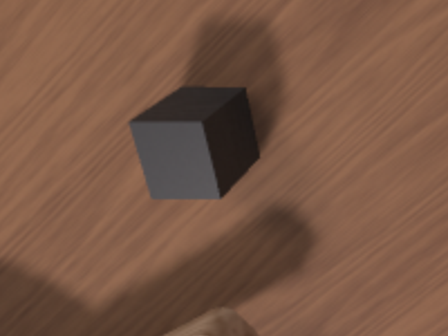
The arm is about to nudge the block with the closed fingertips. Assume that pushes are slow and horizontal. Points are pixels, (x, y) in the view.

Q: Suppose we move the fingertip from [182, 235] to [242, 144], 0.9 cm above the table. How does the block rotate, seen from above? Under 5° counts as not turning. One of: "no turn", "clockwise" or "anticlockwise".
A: anticlockwise

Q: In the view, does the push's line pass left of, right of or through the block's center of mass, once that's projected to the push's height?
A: Right of it

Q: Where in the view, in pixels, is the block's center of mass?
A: [200, 141]

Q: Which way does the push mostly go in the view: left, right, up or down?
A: up
